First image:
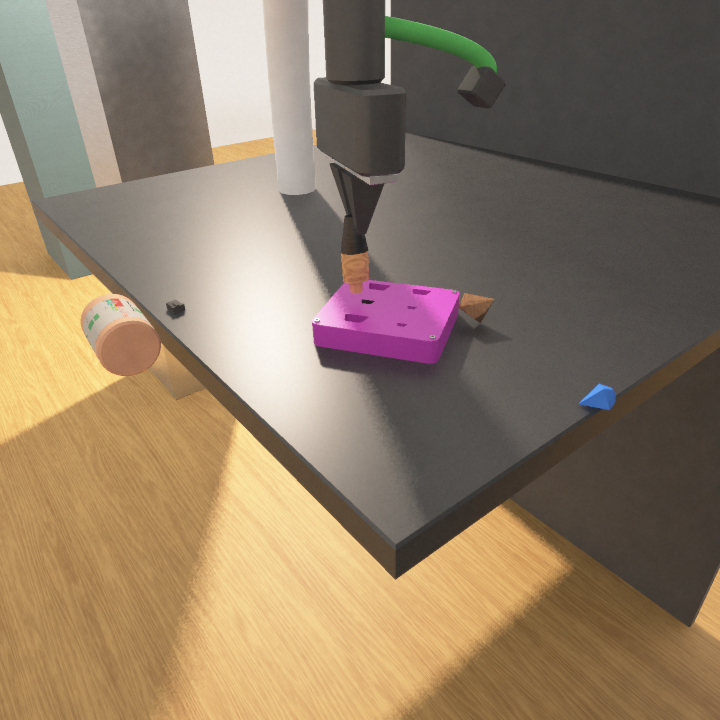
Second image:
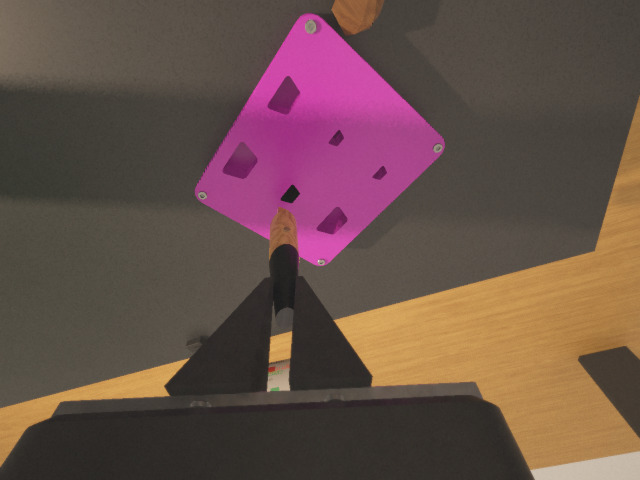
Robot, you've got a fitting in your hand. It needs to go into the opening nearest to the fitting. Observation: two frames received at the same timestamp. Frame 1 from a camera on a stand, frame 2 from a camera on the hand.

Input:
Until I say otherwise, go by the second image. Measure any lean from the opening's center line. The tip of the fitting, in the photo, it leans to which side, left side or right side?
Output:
left
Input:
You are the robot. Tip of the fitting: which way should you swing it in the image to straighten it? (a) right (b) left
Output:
a
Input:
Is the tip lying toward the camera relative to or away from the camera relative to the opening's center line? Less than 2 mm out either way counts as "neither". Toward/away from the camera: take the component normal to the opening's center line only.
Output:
Away
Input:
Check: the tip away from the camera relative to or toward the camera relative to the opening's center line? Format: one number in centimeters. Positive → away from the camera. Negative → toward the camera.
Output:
0.84
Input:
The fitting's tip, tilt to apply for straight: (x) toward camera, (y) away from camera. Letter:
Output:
y
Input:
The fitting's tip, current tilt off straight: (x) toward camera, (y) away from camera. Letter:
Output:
x
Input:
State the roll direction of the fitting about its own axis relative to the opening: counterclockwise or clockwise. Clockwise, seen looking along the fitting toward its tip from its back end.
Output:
Counterclockwise
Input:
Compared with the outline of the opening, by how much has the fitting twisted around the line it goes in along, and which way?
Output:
Anticlockwise, 28°.
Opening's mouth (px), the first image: (367, 301)
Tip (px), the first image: (356, 291)
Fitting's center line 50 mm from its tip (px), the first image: (353, 241)
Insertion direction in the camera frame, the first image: [0.03, 0.84, 0.54]
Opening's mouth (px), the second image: (291, 195)
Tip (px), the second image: (282, 215)
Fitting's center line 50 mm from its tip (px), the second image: (284, 276)
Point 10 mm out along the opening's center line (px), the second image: (290, 203)
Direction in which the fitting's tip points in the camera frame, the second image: [-0.11, -0.63, 0.77]
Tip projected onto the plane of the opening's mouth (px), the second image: (283, 207)
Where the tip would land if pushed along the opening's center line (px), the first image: (357, 301)
